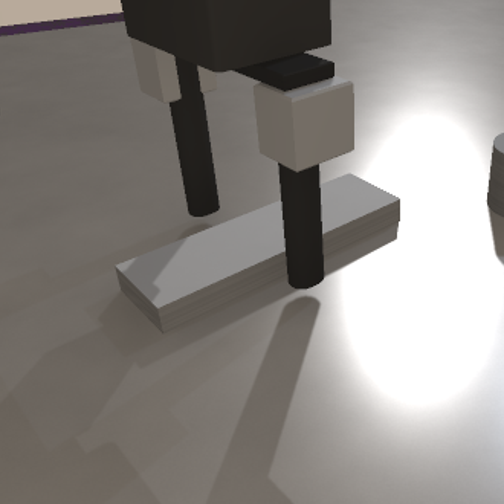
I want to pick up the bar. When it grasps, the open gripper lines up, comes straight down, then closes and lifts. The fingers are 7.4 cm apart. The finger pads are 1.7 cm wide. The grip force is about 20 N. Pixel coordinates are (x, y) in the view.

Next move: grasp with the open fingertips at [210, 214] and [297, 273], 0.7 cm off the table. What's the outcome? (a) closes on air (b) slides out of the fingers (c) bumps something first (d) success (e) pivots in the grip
d
